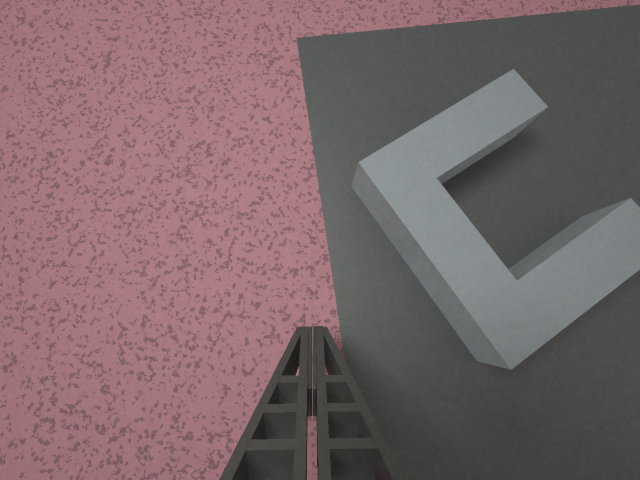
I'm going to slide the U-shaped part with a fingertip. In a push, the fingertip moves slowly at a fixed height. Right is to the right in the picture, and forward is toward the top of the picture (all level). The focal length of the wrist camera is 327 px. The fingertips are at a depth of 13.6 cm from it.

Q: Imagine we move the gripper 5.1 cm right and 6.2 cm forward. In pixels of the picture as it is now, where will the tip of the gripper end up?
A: [421, 198]

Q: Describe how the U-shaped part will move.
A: It slides, and turns clockwise by about 20° (seen from above).
